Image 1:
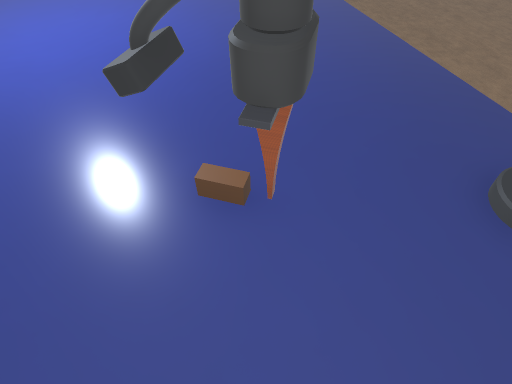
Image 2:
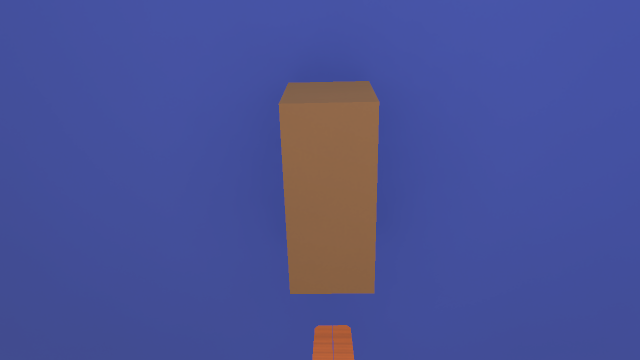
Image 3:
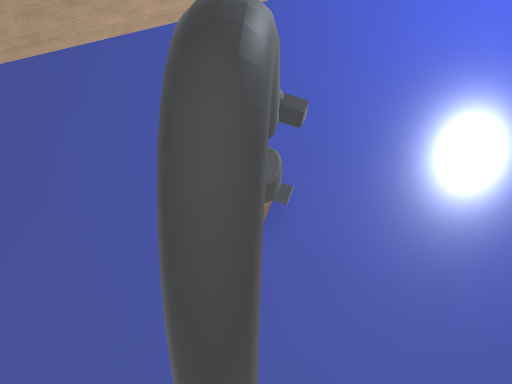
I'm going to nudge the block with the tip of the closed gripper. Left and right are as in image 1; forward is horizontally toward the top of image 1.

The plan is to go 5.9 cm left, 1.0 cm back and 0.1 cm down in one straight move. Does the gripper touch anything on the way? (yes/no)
yes
